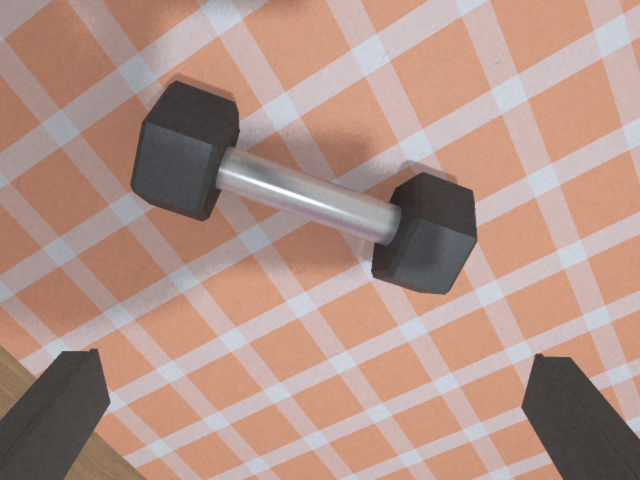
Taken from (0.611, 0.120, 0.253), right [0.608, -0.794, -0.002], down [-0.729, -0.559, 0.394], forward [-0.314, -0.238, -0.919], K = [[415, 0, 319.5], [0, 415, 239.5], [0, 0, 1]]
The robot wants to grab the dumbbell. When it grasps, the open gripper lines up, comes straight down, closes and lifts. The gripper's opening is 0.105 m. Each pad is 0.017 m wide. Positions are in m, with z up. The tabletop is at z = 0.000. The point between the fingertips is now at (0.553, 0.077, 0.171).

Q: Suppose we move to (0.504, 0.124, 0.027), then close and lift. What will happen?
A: A finger hits the dumbbell on the way in.

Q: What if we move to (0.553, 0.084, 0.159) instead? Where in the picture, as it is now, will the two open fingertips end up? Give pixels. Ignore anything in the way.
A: (103, 330) and (487, 334)

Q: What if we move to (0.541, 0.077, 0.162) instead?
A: (104, 376) and (480, 381)

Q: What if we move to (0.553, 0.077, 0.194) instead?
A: (49, 456) and (580, 462)
